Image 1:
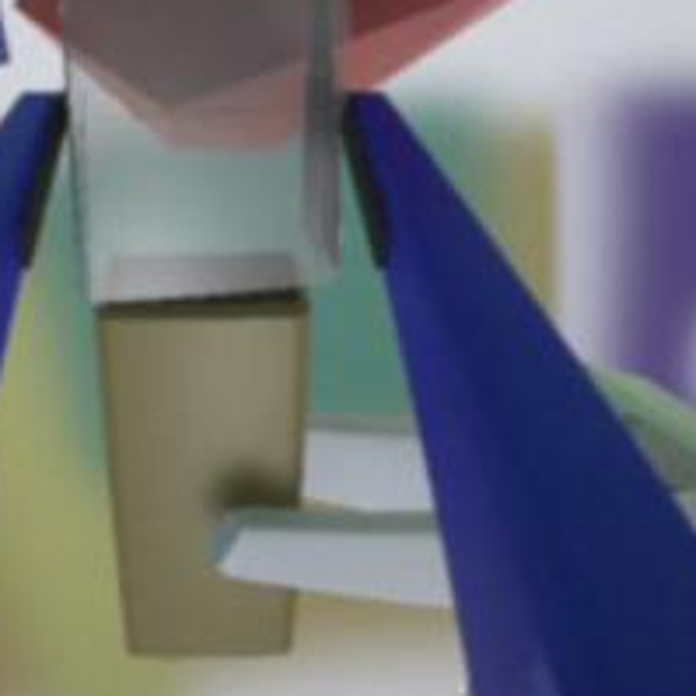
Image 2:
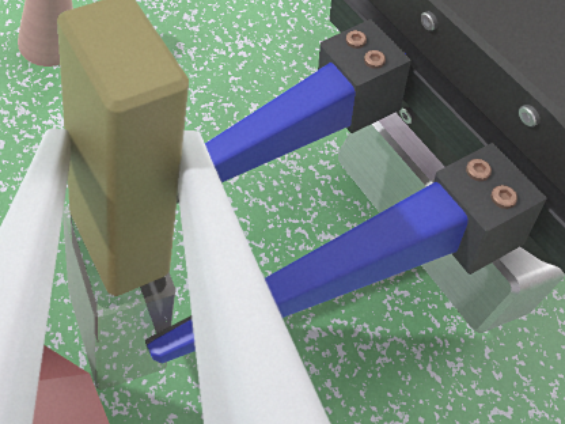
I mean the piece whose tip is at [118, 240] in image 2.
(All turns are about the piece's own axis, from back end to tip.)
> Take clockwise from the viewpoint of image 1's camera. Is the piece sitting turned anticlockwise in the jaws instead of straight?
no
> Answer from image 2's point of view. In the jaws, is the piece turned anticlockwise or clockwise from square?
anticlockwise
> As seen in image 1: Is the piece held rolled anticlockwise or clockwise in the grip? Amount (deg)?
clockwise, 25°
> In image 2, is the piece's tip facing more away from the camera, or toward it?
away
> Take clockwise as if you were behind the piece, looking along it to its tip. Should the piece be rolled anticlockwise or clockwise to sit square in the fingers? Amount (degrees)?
clockwise, 25°
